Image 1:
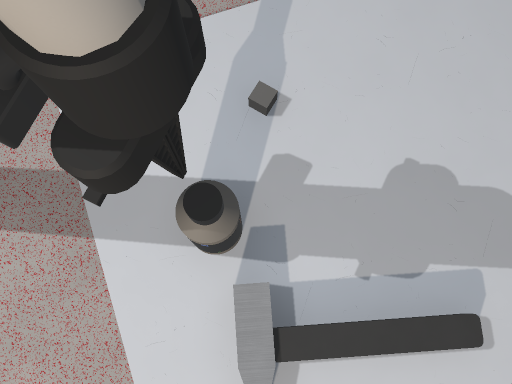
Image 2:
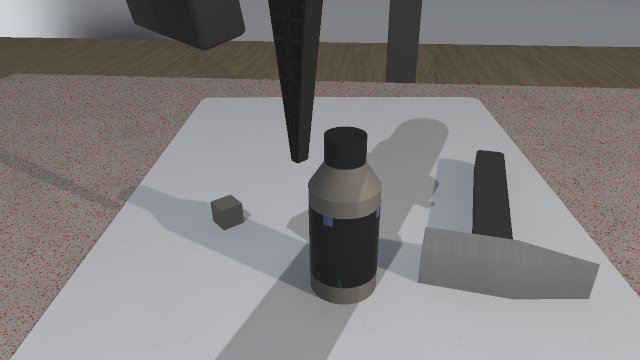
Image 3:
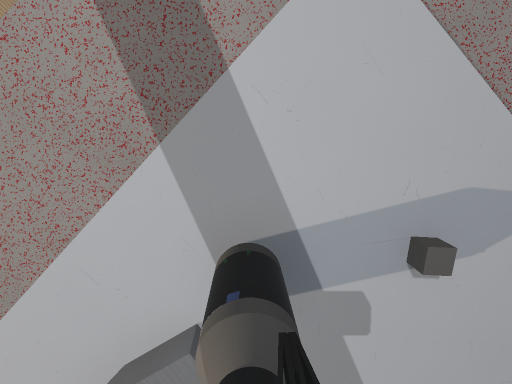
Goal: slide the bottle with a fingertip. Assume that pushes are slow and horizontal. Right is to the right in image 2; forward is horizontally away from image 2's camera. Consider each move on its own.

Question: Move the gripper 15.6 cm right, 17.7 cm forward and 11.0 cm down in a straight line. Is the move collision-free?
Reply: No

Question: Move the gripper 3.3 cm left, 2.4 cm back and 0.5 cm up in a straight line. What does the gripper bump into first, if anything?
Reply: Nothing

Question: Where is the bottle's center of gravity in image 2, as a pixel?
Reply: [344, 224]

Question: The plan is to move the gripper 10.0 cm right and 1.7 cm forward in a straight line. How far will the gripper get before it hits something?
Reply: About 1.2 cm

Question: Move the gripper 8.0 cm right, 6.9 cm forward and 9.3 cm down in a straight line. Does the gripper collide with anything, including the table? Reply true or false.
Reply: true
